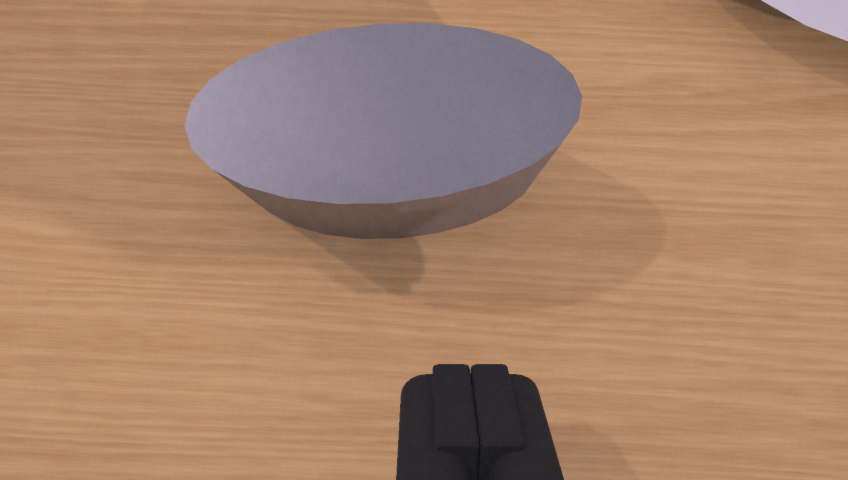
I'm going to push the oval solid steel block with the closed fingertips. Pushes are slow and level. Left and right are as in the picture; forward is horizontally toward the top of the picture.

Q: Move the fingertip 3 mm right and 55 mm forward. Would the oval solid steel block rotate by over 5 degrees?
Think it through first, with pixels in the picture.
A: The push goes from (469, 390) to (480, 152).
In the picture, it goes mostly up.
The center of mass is at (390, 145). Projected to the push's height, it's at (388, 133).
The push's line passes right of the center of mass.
Pushing up, right of the center of mass, turns it counterclockwise.
Answer: Yes

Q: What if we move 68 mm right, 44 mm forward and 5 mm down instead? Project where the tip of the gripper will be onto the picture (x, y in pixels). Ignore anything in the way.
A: (742, 199)

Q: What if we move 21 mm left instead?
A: (373, 390)

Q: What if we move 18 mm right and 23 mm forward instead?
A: (548, 285)

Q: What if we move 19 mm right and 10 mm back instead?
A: (558, 435)
